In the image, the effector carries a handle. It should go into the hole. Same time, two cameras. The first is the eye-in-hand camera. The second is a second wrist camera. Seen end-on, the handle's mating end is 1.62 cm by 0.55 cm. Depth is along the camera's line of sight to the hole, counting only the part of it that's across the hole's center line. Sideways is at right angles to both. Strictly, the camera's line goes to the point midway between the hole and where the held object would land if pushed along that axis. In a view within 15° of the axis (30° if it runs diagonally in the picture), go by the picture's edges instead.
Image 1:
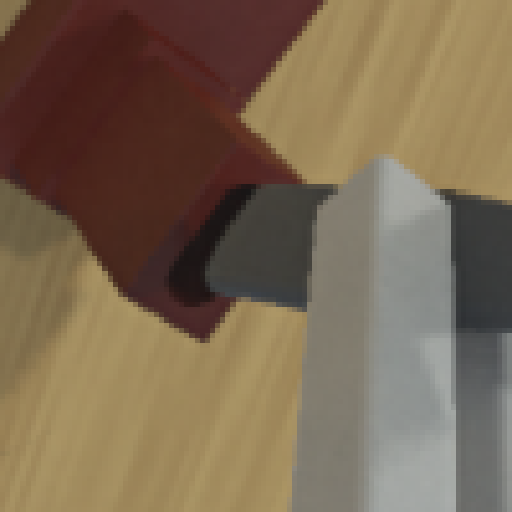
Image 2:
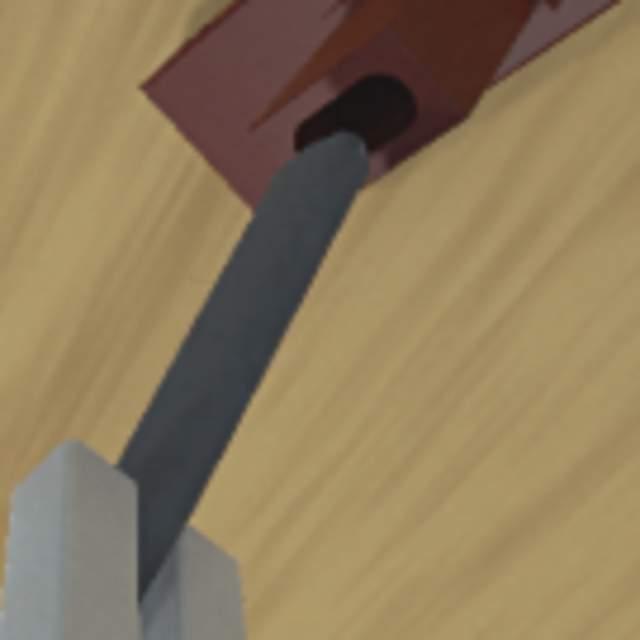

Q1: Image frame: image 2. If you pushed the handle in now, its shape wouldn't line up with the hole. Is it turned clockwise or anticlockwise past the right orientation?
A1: It's turned clockwise past it.
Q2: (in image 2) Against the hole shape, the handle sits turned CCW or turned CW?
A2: CW
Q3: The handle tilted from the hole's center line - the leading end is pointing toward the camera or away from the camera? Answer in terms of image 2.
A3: Toward
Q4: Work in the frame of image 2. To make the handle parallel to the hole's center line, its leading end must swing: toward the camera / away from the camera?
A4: Away
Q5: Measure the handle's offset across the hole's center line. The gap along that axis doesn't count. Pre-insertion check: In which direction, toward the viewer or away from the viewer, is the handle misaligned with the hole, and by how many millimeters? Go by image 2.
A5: Away from the viewer, 2.5 mm
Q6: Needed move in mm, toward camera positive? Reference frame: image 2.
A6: 2.5 mm
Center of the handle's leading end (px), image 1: x=237, y=237
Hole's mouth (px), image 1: x=221, y=245
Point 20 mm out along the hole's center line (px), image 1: x=276, y=311
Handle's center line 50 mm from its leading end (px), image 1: x=407, y=257
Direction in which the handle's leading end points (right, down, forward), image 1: [-0.47, -0.05, 0.88]
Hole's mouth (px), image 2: x=353, y=125
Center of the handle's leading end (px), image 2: x=334, y=147
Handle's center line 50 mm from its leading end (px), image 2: x=157, y=480
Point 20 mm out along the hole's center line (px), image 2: x=297, y=202
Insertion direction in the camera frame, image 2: [0.42, -0.63, 0.65]
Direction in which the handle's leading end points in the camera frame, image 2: [0.44, -0.83, 0.34]
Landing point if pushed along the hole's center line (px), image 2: x=342, y=137
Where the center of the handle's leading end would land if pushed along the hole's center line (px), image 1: x=230, y=229
